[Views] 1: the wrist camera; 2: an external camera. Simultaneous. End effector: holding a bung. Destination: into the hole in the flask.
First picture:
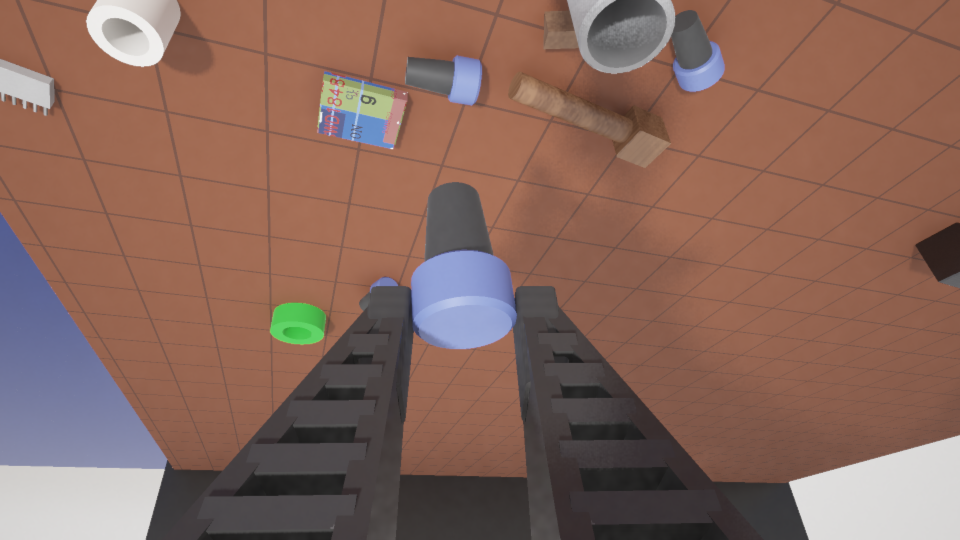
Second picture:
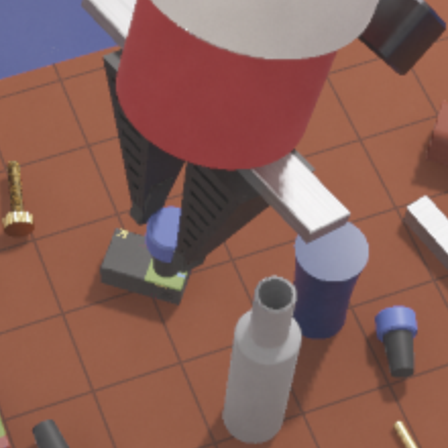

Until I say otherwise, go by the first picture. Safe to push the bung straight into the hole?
No. Tilt the bung's tail end 3° to the left, pivoting on its tip. Move the bung 35 mm to the right and 22 mm toward the viewer. Then guide it straight in.
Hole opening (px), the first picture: (626, 33)
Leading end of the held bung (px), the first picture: (453, 200)
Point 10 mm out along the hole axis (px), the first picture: (639, 71)
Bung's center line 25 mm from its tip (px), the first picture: (463, 310)
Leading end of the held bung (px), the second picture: (166, 265)
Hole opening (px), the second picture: (275, 294)
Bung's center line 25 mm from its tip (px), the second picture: (171, 232)
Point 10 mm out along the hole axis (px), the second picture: (277, 280)
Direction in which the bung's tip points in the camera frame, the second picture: [-0.03, 0.43, 0.90]
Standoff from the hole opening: 10 mm
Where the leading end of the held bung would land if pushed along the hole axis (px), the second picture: (165, 279)
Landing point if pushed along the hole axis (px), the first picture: (452, 163)
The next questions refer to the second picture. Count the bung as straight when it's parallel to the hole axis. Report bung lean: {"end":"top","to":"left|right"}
{"end":"top","to":"right"}
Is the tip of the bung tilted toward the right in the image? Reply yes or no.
no
